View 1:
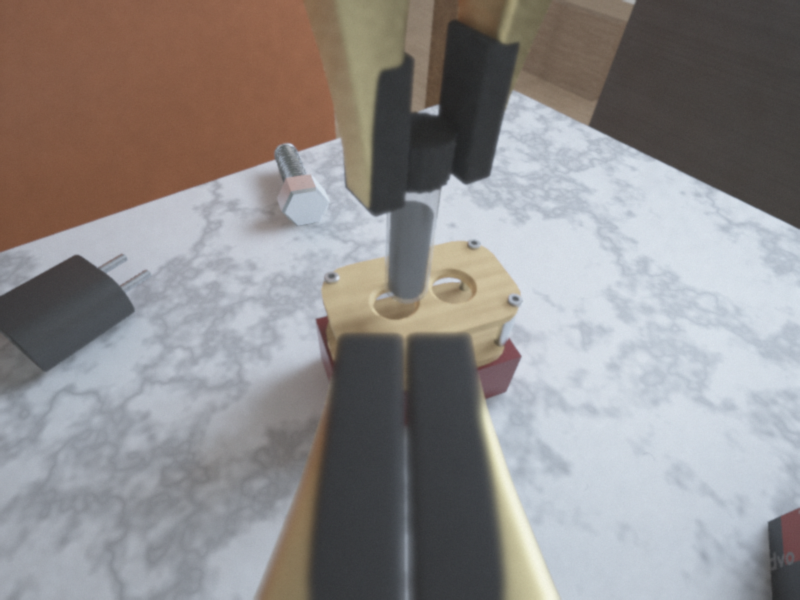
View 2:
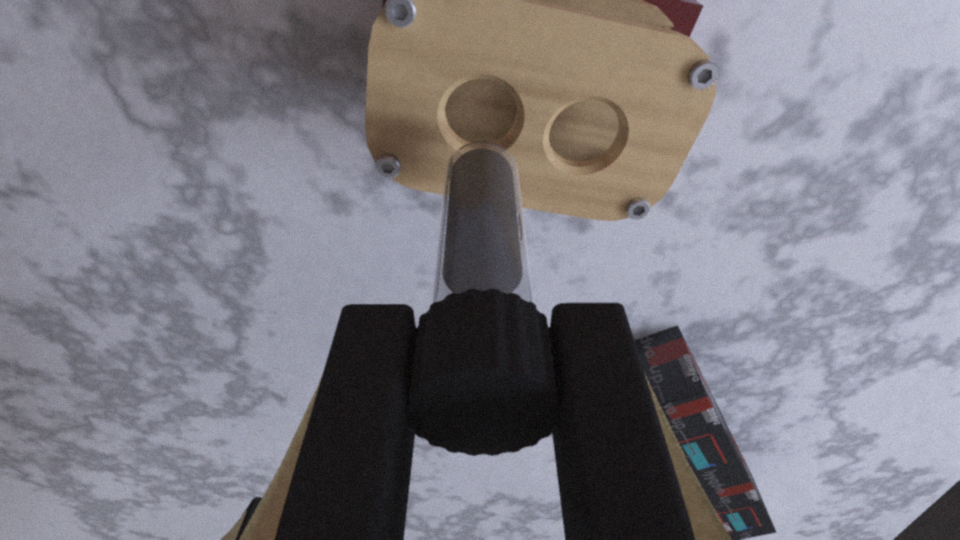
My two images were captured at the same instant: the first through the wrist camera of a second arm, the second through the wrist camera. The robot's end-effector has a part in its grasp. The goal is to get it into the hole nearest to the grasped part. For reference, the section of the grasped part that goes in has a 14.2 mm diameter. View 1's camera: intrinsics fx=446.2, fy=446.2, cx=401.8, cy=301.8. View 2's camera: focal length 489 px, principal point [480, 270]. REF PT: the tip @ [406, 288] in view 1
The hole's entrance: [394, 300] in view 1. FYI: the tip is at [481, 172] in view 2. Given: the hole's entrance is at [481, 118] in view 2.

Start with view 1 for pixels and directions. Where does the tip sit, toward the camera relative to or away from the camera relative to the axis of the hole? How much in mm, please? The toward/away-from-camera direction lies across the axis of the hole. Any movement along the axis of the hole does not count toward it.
Toward, 4.8 mm

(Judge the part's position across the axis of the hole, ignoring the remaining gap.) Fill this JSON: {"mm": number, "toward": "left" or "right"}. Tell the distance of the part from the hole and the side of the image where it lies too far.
{"mm": 3.6, "toward": "right"}

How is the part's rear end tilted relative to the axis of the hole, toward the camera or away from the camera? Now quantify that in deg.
0°
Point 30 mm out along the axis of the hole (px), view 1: [398, 234]
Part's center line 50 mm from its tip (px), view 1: [417, 147]
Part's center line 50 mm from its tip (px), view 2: [483, 382]
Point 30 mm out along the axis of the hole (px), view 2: [481, 196]
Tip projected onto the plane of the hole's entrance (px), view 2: [481, 144]
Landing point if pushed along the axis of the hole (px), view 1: [404, 311]
